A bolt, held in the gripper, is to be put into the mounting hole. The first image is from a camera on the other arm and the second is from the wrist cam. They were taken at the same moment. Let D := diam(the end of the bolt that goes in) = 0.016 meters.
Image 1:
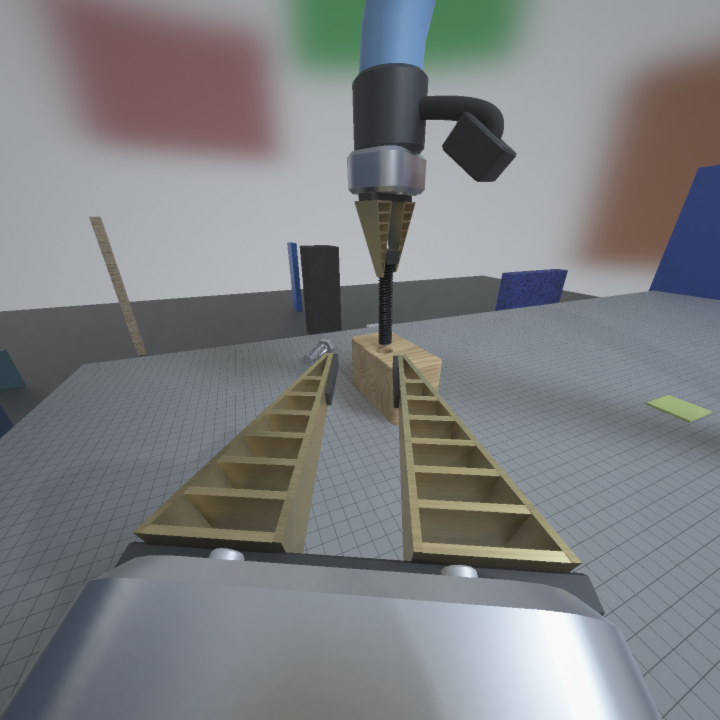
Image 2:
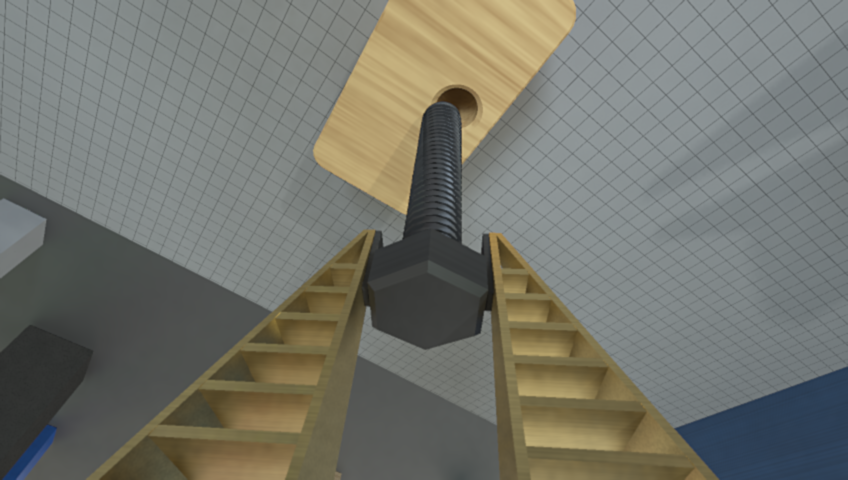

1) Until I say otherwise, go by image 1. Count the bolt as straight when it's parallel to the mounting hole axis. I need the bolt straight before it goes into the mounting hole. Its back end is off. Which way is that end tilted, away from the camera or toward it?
Toward the camera.
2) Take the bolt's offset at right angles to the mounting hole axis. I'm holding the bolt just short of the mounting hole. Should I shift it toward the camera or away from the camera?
I should shift it toward the camera.
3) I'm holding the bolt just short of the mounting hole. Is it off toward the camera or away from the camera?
It's off away from the camera.
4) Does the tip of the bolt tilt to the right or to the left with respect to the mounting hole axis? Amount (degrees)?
right, 1°
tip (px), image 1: (385, 342)
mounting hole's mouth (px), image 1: (383, 350)
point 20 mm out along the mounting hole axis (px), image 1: (384, 333)
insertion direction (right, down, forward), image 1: [0.00, 0.91, 0.41]
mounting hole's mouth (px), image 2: (456, 110)
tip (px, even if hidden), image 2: (441, 120)
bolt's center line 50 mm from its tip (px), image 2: (436, 188)
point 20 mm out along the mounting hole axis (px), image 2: (453, 132)
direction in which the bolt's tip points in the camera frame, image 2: [0.07, -0.63, 0.77]
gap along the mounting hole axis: 6.6 mm
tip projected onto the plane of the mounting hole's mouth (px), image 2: (443, 113)
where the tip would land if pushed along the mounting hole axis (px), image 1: (384, 348)
